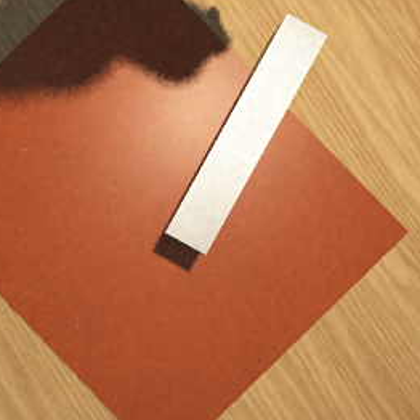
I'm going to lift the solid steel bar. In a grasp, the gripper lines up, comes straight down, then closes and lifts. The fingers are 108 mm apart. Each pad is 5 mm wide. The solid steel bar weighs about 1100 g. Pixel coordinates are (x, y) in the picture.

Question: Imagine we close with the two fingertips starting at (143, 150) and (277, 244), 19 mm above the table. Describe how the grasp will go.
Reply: It swings in the fingers, since they grip too far from its center of mass.
